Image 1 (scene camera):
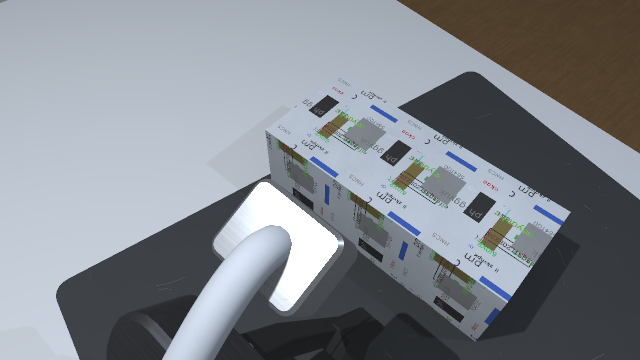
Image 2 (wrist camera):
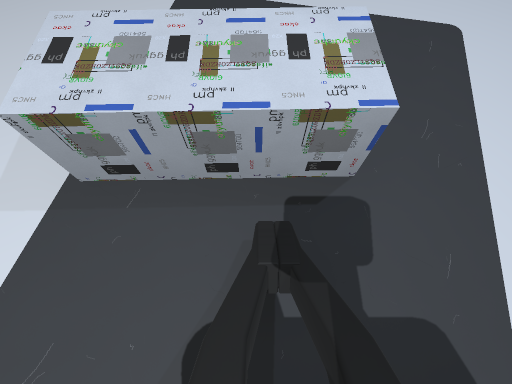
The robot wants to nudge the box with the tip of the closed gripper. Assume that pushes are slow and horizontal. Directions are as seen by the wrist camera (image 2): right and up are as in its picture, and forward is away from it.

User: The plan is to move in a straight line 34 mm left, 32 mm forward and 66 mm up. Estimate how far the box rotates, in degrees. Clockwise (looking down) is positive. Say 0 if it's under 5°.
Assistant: 0

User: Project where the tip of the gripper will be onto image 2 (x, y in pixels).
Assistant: [223, 135]

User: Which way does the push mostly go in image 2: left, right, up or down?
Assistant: up

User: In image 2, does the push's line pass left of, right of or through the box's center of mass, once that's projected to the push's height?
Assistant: Through it
